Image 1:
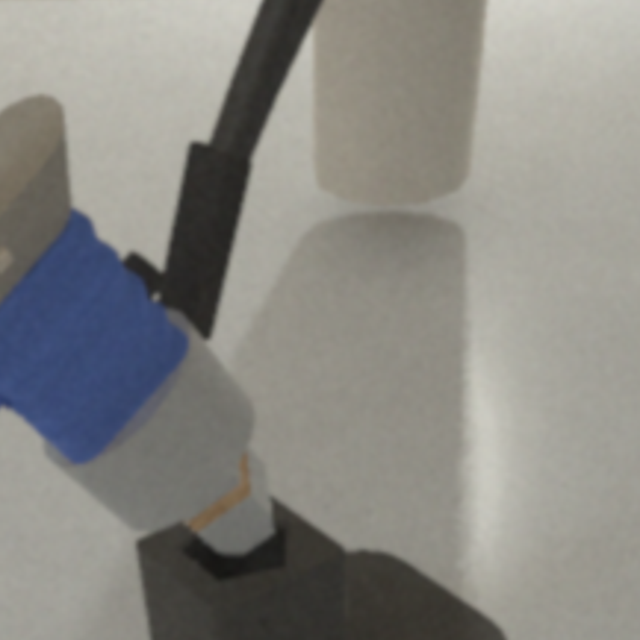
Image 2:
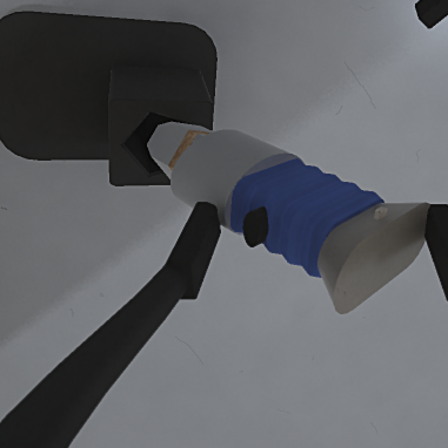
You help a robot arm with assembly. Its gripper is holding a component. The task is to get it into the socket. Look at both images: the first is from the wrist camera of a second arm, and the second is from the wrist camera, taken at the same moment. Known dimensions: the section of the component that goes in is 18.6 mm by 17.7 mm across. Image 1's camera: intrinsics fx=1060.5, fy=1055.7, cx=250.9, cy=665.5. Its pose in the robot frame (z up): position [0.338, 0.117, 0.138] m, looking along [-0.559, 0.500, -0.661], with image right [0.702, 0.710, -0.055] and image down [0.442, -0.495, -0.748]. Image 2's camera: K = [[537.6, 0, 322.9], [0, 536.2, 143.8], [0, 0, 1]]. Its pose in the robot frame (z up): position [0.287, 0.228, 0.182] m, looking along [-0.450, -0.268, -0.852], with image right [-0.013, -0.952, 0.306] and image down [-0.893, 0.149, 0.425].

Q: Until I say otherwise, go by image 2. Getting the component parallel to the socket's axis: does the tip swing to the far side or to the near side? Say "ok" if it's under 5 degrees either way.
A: ok
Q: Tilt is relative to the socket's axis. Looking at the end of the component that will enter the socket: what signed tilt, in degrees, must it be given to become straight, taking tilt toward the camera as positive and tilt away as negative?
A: -2°
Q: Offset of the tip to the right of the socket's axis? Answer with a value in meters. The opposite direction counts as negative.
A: 0.001
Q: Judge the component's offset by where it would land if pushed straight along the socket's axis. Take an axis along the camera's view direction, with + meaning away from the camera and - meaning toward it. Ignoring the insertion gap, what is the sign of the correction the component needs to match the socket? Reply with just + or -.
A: +
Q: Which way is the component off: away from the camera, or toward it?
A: toward
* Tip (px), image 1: (250, 525)
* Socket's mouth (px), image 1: (239, 544)
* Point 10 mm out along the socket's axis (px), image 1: (235, 501)
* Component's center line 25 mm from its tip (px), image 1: (181, 455)
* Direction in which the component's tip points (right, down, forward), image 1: [0.47, 0.37, 0.80]
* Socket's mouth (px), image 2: (161, 144)
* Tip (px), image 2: (163, 140)
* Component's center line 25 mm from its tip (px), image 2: (217, 168)
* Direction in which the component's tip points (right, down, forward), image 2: [-0.78, -0.31, 0.55]
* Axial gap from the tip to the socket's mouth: 0.007 m
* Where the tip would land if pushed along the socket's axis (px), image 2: (161, 131)
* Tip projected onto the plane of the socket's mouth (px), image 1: (252, 555)
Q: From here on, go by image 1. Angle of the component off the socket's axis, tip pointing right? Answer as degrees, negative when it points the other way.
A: 26
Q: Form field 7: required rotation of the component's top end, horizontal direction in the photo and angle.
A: Right, 26°
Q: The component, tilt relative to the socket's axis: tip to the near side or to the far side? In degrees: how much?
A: 22 degrees to the far side
